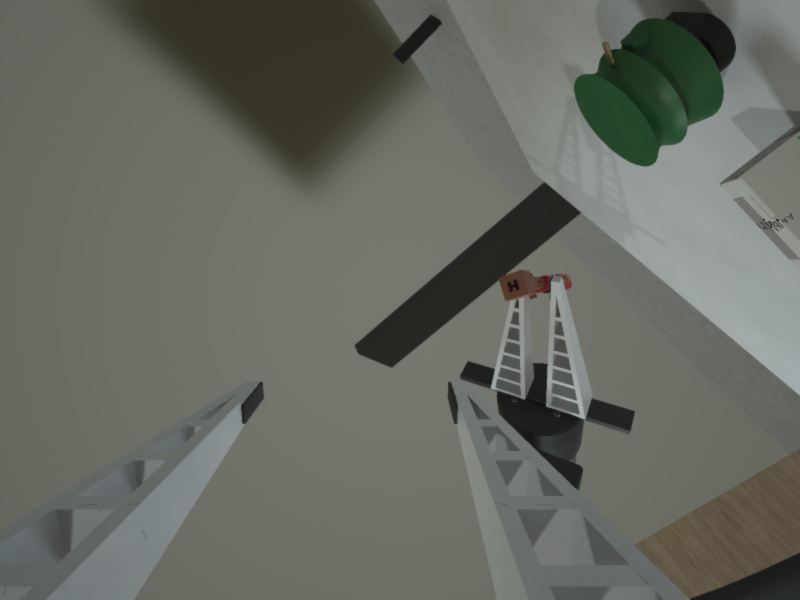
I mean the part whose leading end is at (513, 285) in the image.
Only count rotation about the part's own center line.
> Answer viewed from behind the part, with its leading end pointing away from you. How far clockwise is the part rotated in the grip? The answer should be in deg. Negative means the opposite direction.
29

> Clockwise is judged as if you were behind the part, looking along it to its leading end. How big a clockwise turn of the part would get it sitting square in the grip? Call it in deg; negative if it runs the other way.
-29

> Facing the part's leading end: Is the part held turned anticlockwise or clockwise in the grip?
anticlockwise

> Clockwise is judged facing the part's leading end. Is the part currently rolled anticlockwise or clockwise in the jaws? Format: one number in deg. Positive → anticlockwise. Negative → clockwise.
29
